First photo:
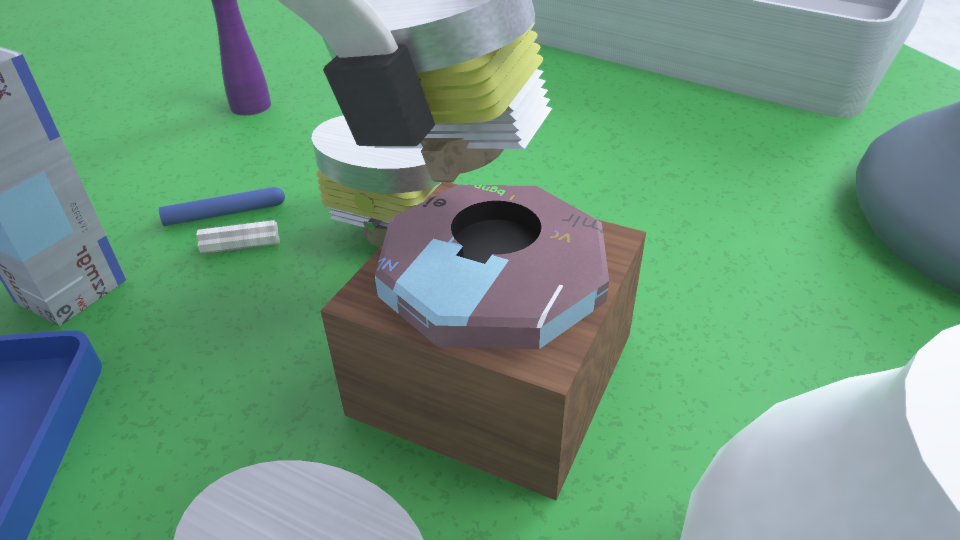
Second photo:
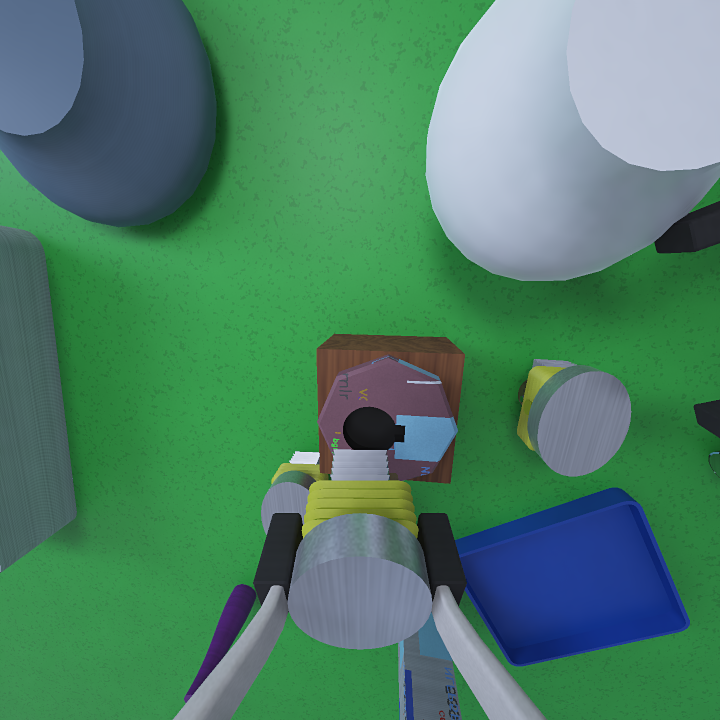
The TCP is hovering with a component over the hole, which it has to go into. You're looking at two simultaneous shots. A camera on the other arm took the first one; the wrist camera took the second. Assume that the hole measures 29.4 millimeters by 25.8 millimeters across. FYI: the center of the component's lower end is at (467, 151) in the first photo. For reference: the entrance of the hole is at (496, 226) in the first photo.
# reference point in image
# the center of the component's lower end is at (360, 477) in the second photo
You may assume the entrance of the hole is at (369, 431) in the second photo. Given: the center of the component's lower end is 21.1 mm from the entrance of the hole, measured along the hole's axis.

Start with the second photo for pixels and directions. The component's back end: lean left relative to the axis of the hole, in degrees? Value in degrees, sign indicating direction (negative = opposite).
-7
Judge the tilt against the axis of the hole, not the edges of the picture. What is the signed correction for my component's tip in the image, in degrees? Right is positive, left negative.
7°
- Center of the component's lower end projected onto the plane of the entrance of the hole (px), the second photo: (364, 448)
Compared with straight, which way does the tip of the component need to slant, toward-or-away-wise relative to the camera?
Away from the camera
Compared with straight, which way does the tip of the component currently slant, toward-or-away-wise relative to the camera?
Toward the camera
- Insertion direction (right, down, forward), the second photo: [0.11, -0.26, 0.96]
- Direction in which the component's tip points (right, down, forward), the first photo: [0.27, 0.74, 0.61]
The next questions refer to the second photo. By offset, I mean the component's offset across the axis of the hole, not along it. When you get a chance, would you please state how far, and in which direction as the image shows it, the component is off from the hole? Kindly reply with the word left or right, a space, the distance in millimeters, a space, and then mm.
left 1.0 mm
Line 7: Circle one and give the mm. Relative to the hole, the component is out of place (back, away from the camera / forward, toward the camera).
Back, away from the camera, 9.4 mm
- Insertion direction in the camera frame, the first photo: [0.02, 0.77, 0.64]
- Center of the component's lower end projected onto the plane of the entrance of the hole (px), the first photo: (470, 214)
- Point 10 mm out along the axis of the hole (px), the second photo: (367, 443)
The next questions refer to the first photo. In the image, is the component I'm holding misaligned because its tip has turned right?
Yes
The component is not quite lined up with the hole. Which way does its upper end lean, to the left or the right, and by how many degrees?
To the left, 15°
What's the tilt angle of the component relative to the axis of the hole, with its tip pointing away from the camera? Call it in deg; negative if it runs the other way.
-1
